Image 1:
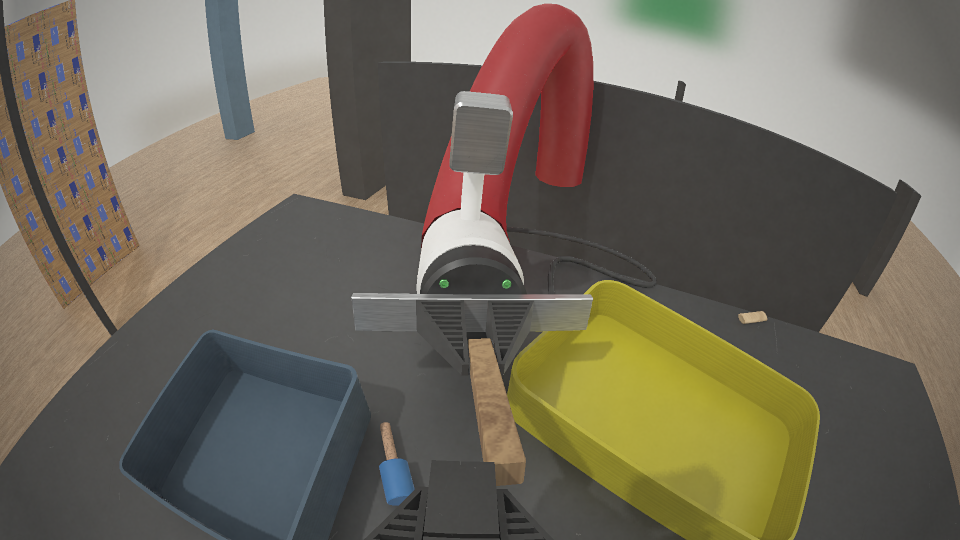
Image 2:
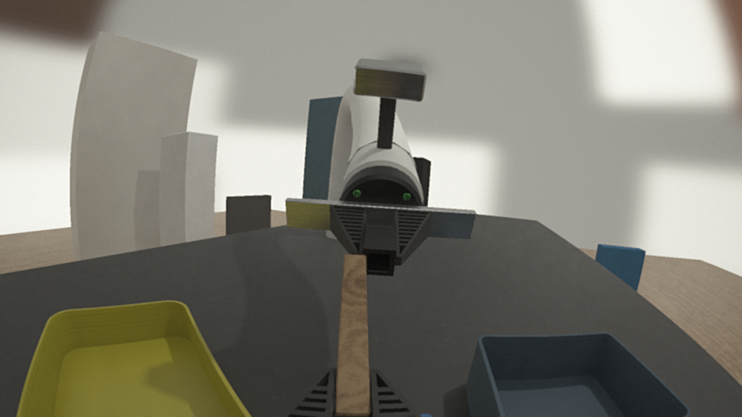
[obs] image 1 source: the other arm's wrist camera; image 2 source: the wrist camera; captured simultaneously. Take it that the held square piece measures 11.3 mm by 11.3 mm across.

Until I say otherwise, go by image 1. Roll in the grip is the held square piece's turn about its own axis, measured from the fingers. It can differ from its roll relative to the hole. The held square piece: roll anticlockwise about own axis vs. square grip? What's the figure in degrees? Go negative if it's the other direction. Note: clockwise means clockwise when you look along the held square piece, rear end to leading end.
-2

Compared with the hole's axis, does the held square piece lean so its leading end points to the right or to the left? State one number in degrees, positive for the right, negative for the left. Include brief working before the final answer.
Leading end at (506, 474)
50 mm back along its center line: (487, 386)
If it were straight, that would be at (497, 380)
The difference has a component of 10.1 px to the left
At about 2.47 px/mm, that's 10.1 / 2.47 = 4.1 mm
Its rear end leans asin(4.1 / 50) = 5° that way, so its leading end points to the right
=> 5

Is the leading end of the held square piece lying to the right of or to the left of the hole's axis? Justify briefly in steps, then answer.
Leading end at (506, 474), hole at (462, 480)
Gap along the axis ≈ 1.9 mm
Pushed straight in, it lands at (507, 479)
Its miss has a component of 44.5 px to the right
Scale that way ≈ 3.45 px/mm
Offset = 44.5 / 3.45 = 12.9 mm
=> Right

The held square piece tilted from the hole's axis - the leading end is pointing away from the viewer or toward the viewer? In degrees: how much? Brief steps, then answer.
Leading end at (506, 474)
50 mm back along its center line: (487, 386)
If it were straight, that would be at (497, 380)
The difference has a component of 5.4 px away from the viewer
At about 1.98 px/mm, that's 5.4 / 1.98 = 2.7 mm
Its rear end leans asin(2.7 / 50) = 3° that way, so its leading end points toward the viewer
=> 3 degrees toward

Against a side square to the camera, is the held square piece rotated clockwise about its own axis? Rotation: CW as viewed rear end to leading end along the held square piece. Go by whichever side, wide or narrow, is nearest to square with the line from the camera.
No
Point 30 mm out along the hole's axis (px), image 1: (464, 416)
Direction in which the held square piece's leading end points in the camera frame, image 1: [0.10, 0.26, -0.96]
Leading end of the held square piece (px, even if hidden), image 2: (354, 262)
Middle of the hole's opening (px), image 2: (378, 262)
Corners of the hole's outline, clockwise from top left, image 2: (368, 253), (390, 254), (388, 272), (367, 270)
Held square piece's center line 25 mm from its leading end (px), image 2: (353, 296)
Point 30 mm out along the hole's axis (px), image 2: (377, 301)
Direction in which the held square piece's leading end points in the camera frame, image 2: [-0.03, -0.49, 0.87]
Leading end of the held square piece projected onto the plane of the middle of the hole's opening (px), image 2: (354, 260)

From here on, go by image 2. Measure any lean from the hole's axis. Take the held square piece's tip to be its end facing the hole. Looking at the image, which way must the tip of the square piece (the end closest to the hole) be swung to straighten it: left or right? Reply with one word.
right

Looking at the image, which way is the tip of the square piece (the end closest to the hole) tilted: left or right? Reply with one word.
left
